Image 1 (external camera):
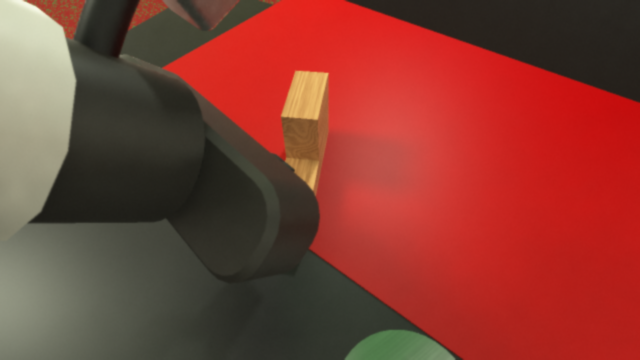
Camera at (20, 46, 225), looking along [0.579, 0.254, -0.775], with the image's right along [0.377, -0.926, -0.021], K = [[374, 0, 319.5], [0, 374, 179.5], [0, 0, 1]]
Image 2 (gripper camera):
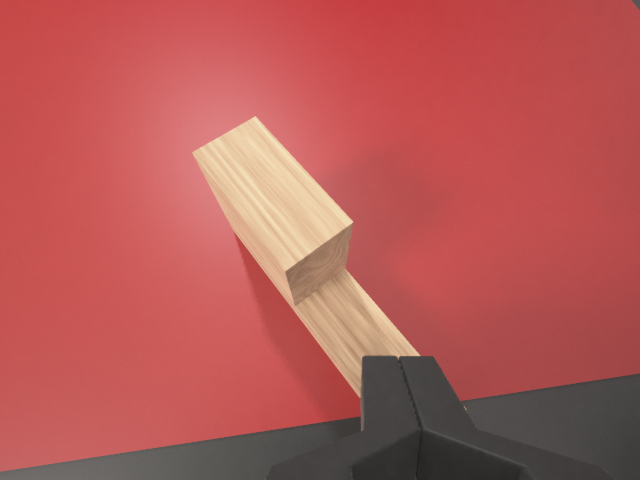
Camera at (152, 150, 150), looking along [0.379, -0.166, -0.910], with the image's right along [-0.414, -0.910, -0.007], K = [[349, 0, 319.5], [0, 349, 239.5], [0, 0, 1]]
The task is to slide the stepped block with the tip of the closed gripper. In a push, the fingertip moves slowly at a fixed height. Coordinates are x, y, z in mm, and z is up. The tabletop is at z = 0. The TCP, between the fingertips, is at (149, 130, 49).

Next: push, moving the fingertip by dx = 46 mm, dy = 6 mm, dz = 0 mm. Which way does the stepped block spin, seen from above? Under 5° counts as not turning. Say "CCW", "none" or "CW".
none
